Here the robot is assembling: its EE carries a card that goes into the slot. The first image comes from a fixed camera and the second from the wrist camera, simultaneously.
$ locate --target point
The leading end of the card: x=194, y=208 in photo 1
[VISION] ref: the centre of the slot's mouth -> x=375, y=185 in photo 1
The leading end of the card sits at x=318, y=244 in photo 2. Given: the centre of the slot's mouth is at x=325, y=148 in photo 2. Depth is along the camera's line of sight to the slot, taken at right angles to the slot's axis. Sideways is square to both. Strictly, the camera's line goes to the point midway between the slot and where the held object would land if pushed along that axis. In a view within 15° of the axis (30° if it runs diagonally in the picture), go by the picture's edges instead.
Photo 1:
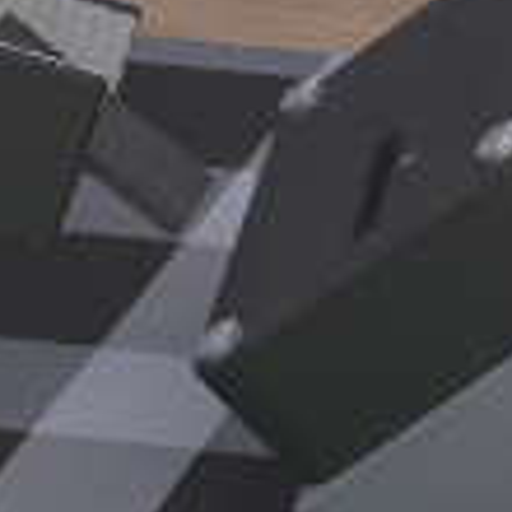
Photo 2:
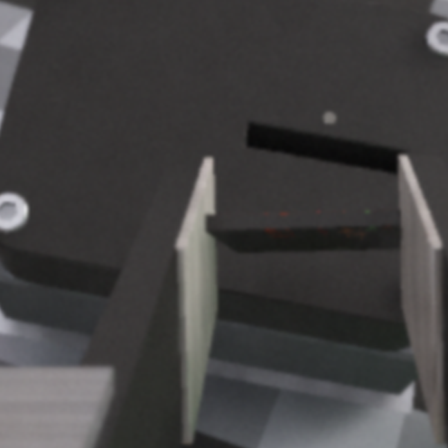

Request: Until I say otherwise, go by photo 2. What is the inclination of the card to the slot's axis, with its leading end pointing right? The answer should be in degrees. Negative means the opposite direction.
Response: +6

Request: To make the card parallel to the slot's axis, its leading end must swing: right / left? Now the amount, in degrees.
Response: 6° left
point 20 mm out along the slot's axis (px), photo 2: x=339, y=102

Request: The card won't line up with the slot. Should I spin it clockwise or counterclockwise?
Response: Spin it 10° clockwise.

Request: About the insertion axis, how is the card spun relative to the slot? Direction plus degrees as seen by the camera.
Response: CCW 10°

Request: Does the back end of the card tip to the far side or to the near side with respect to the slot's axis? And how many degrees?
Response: 13° to the near side

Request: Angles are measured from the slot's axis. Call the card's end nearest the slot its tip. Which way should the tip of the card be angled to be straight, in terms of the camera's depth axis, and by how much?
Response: Toward the camera, 13°
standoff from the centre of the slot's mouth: 11 mm
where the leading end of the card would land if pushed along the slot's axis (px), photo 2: x=311, y=262
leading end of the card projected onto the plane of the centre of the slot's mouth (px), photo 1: x=255, y=270
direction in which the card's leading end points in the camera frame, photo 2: [0.15, 0.33, 0.93]
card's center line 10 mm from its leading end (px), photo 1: x=128, y=155

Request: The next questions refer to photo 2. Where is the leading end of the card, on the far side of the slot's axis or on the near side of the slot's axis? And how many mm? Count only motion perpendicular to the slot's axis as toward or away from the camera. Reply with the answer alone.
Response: 18 mm to the near side

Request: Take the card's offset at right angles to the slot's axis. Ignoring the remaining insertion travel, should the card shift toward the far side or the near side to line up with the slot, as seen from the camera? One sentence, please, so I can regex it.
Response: It should shift toward the far side.
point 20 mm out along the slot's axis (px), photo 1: x=263, y=66
